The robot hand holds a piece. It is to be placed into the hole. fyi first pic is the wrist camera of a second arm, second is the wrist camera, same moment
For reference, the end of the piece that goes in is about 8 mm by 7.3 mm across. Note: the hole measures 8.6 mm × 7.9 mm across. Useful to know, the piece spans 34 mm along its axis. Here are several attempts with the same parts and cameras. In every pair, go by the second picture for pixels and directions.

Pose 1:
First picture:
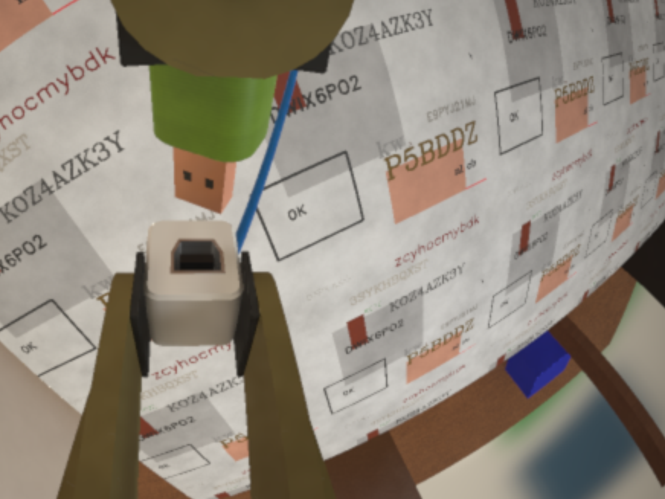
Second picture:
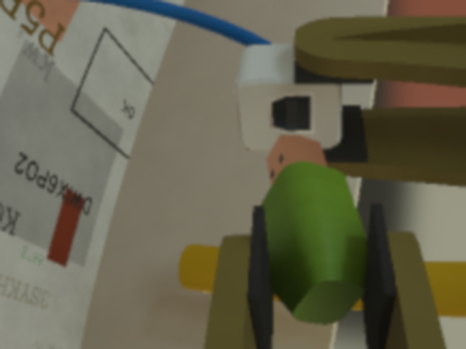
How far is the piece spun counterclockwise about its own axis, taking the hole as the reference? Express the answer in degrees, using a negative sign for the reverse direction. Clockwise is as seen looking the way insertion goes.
-28

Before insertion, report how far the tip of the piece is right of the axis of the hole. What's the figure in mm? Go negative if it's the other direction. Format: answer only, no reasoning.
0

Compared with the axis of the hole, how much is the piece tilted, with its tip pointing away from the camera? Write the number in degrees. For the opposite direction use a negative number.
0

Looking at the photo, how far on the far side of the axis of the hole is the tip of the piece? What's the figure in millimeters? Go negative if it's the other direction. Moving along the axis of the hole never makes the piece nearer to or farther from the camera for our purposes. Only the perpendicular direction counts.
-1

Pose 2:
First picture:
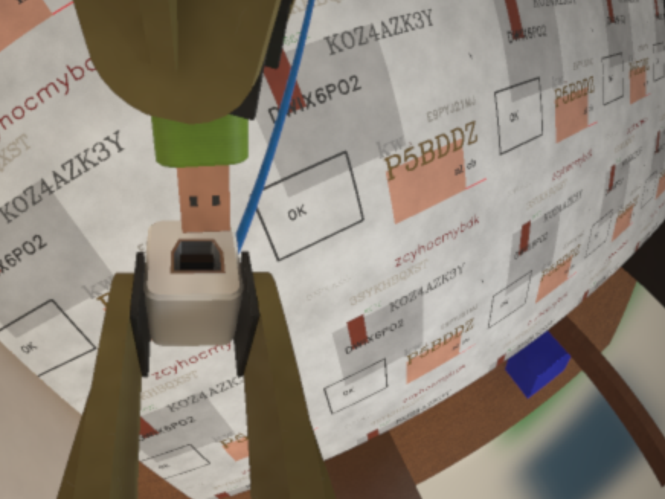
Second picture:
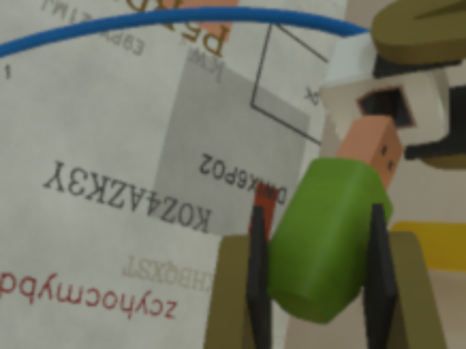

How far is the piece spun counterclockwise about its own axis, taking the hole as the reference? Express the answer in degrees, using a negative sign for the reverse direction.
-2

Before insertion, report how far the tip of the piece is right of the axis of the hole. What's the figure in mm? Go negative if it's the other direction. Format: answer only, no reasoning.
-1

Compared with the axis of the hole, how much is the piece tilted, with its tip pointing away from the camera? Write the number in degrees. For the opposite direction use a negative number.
-10

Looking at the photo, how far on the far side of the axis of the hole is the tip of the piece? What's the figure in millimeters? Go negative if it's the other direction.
-1
